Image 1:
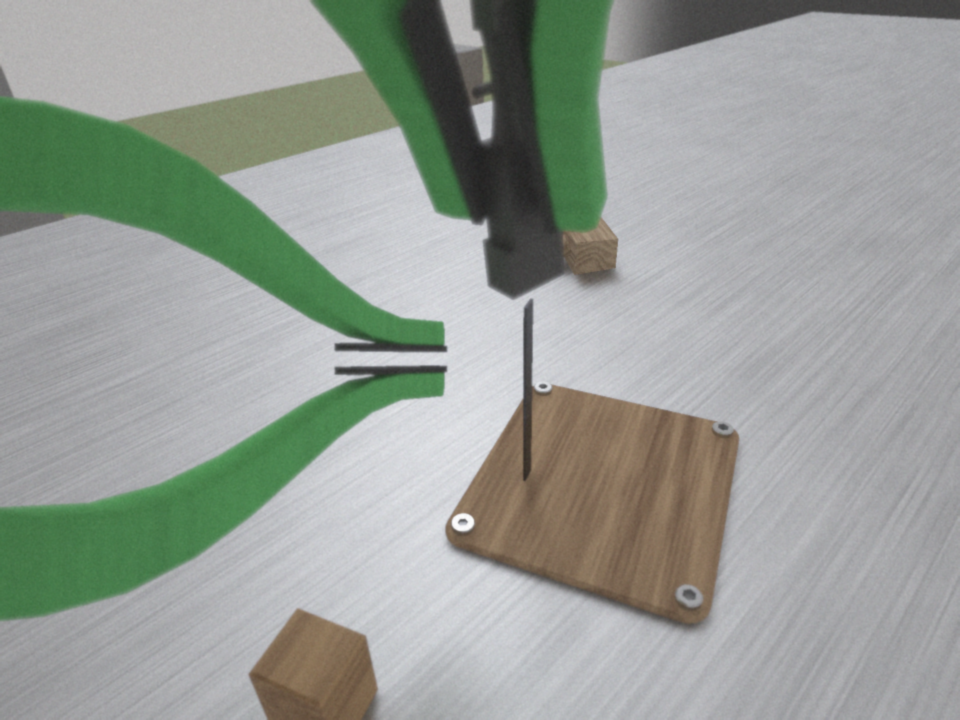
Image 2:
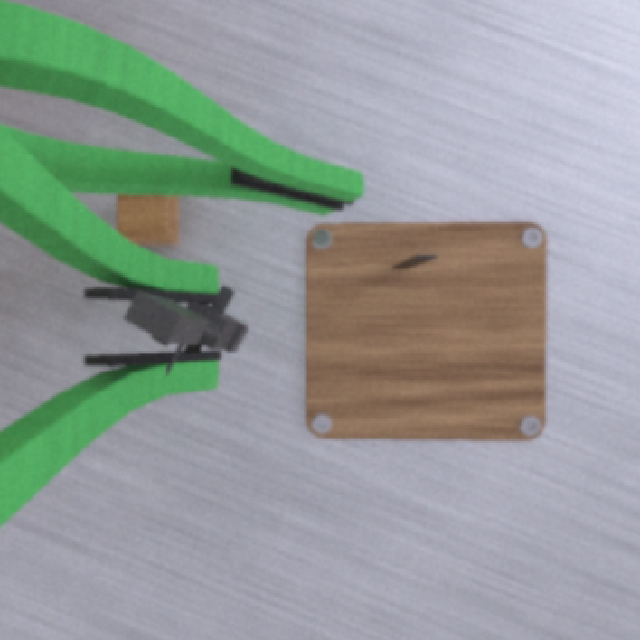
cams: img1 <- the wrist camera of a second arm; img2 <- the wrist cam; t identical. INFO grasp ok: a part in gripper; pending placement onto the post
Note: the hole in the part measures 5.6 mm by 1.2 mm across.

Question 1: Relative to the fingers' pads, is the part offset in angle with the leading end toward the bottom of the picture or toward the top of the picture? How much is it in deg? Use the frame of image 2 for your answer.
2° down

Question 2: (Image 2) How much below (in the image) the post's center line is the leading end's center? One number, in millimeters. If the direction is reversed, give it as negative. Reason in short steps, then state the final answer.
Leading end at (221, 327), post at (426, 256)
Gap along the axis ≈ 32.7 mm
Pushed straight on, it lands at (235, 324)
Its miss has a component of 67.5 px toward the bottom of the picture
Scale that way ≈ 3.93 px/mm
Offset = 67.5 / 3.93 = 17.2 mm
Final answer: 17.2

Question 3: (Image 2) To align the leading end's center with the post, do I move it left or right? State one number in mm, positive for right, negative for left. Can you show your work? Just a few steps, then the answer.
Leading end at (221, 327), post at (426, 256)
Gap along the axis ≈ 32.7 mm
Pushed straight on, it lands at (235, 324)
Its miss has a component of 190.4 px left
Scale that way ≈ 3.95 px/mm
Offset = 190.4 / 3.95 = 48.2 mm
Final answer: 48.2

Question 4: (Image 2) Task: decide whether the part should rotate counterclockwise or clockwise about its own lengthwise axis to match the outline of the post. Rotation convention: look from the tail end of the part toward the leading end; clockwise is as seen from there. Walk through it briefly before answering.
Across its leading end, its midline runs from (214, 341) to (228, 314)
Matched to the post, that would run from (221, 342) to (221, 313)
So it's rolled about 29° clockwise
Final answer: counterclockwise

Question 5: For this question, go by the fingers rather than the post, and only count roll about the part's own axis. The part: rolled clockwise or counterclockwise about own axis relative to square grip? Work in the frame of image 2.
clockwise

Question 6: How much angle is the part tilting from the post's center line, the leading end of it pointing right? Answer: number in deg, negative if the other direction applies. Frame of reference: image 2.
3

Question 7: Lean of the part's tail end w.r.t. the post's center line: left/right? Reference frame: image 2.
left

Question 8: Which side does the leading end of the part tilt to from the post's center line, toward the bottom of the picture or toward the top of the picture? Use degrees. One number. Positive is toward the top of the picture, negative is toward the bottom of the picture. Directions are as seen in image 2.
-3

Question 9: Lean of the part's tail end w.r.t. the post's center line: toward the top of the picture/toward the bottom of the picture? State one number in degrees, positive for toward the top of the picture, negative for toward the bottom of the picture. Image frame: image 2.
3
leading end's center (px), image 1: (526, 281)
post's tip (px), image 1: (528, 303)
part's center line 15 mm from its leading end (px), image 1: (519, 189)
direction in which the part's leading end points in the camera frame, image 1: [0.11, 0.81, 0.58]
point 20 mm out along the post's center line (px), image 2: (439, 251)
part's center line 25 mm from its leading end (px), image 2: (198, 324)
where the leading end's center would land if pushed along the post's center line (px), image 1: (525, 439)

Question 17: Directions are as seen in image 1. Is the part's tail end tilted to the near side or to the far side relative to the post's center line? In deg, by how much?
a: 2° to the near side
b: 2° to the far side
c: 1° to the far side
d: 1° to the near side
a

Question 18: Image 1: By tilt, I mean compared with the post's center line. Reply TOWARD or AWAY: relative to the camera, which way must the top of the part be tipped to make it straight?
AWAY
